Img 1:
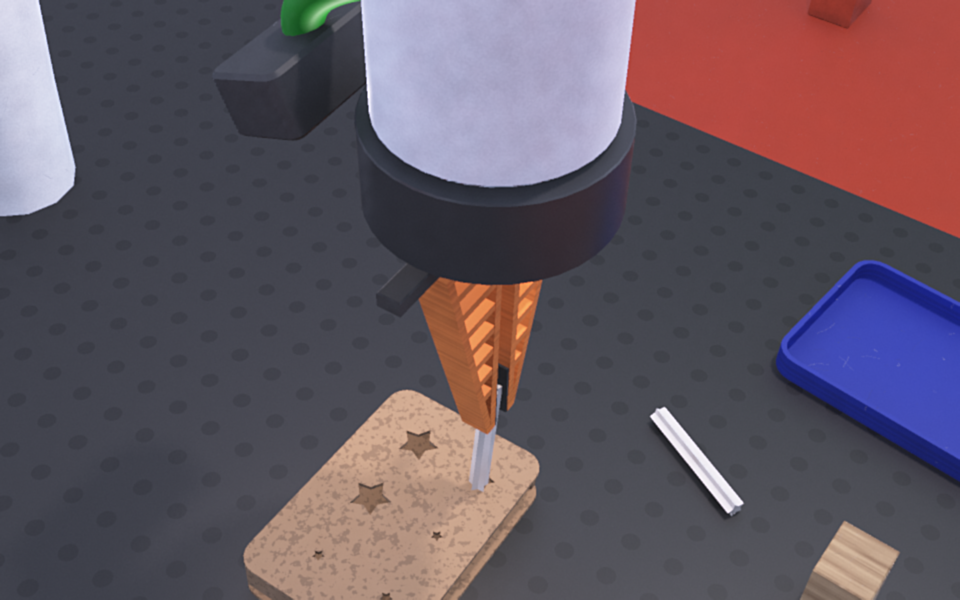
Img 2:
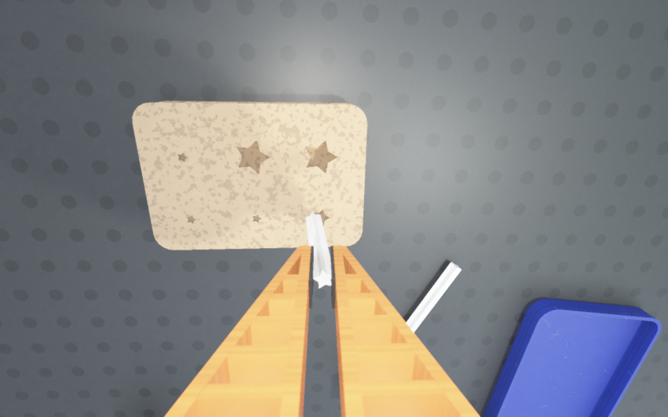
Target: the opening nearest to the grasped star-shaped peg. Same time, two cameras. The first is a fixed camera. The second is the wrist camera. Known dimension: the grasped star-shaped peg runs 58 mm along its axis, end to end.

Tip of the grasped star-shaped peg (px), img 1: [478, 484]
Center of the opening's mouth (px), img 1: [483, 479]
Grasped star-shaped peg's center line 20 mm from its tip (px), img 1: [482, 452]
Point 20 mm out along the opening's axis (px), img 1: [485, 448]
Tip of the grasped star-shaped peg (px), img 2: [313, 218]
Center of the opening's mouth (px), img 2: [320, 217]
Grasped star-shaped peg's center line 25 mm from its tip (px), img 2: [317, 239]
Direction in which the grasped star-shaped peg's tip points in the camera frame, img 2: [-0.12, -0.36, 0.93]
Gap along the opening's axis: 0.4 mm
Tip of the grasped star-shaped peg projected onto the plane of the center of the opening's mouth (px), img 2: [313, 217]
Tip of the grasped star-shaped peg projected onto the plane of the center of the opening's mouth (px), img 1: [478, 485]
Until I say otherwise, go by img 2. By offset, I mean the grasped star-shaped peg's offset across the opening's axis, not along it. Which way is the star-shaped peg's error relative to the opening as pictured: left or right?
Left
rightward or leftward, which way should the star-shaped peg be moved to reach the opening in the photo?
rightward
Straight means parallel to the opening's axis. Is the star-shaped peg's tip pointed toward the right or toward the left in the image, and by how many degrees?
Toward the left, 3°
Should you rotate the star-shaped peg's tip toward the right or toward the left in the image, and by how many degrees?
Toward the right, 3°
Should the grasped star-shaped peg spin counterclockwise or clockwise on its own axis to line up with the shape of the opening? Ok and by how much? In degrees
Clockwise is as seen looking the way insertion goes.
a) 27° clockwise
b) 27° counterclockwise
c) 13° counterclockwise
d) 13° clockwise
a
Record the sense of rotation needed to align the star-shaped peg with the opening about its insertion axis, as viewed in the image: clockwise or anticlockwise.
clockwise
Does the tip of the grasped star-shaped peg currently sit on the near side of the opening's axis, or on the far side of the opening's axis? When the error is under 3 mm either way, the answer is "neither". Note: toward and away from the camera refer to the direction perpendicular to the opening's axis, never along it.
neither
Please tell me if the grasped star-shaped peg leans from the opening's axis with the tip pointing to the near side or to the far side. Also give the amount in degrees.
1° to the near side
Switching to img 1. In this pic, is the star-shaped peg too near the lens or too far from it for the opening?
Too near
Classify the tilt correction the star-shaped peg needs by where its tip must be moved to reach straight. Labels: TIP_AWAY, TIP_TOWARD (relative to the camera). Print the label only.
TIP_AWAY
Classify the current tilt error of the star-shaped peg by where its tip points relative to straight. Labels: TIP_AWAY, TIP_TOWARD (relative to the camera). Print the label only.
TIP_TOWARD
